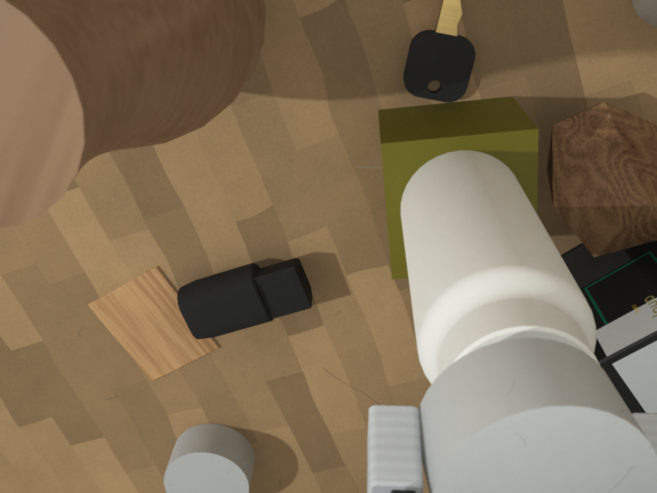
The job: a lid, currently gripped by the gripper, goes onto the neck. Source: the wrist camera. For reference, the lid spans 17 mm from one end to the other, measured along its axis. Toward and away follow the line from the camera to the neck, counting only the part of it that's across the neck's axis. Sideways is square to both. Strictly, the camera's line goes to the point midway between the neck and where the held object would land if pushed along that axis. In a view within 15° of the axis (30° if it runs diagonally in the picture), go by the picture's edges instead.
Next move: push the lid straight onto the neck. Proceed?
No. Tilt the lid's rear end 3.8° left and 2.6° towards the camera, pivoting on its leading end. Move the lid 3 mm right and 2 mm towards the camera. Then slide it straight on.

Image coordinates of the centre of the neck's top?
(522, 395)

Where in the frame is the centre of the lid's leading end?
(514, 419)

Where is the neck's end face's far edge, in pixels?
(540, 451)

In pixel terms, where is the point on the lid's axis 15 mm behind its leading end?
(541, 486)

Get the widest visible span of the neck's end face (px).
156 px

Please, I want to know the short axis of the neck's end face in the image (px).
122 px

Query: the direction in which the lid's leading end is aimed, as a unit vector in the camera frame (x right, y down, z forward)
[-0.03, -0.45, 0.89]

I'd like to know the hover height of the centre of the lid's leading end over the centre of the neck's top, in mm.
3 mm

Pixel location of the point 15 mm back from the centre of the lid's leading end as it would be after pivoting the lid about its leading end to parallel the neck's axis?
(534, 485)

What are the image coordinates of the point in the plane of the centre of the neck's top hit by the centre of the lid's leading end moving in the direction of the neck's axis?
(510, 406)
